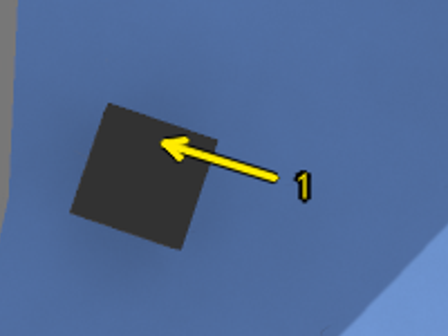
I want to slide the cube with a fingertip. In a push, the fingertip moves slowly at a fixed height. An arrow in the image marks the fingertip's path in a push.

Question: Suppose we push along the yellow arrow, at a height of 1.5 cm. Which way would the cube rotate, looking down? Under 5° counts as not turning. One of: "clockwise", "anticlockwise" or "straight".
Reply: anticlockwise
